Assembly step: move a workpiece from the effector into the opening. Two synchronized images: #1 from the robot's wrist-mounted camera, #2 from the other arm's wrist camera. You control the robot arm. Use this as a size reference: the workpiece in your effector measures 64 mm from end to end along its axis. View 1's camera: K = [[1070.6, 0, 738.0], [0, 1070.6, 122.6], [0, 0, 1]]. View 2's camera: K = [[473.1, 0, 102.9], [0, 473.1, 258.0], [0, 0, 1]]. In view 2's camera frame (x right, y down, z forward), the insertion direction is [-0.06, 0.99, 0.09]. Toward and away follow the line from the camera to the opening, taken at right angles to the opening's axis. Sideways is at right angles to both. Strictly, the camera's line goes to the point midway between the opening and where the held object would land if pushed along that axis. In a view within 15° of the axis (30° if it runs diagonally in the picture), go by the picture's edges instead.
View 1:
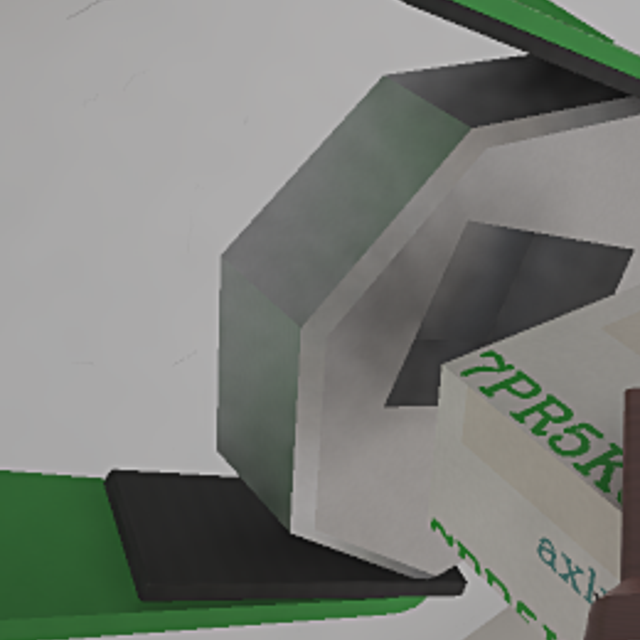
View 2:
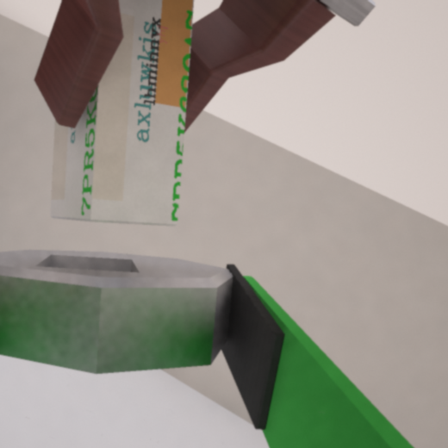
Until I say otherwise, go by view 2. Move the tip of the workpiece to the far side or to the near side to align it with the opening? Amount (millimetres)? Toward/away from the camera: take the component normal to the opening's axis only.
far side, 4.6 mm
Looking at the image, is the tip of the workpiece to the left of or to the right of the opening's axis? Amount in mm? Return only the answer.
right, 4.2 mm
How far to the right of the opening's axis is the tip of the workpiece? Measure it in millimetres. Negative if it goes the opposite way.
4.2
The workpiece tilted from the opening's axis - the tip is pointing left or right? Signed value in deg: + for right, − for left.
0
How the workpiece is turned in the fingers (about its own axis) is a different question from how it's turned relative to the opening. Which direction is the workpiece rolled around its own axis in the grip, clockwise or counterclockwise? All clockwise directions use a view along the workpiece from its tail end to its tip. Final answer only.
clockwise
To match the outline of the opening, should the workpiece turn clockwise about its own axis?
yes
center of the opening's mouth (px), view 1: (521, 320)
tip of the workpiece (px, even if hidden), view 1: (538, 394)
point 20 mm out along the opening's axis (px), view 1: (630, 401)
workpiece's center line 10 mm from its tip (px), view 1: (596, 439)
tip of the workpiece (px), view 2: (108, 221)
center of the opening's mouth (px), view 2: (89, 262)
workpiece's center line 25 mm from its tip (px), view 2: (114, 118)
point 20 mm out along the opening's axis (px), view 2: (94, 184)
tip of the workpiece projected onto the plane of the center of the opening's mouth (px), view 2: (106, 265)
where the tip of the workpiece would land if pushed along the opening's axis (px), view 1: (481, 350)
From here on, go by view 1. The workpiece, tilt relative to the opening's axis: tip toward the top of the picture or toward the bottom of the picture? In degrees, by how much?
0°
